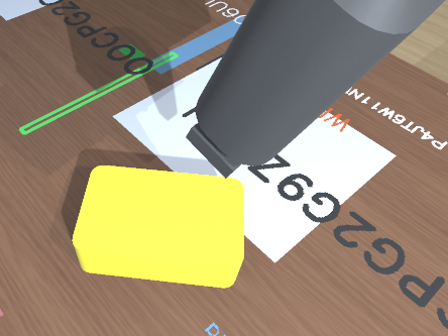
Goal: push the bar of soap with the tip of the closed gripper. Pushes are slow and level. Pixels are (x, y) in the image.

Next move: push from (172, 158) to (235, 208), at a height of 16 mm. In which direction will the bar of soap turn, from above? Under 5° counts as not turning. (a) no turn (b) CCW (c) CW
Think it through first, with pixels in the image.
In the image, it goes mostly right.
The center of mass is at (161, 224).
The push's line passes above the center of mass.
Pushing right, above the center of mass, turns it clockwise.
Answer: c
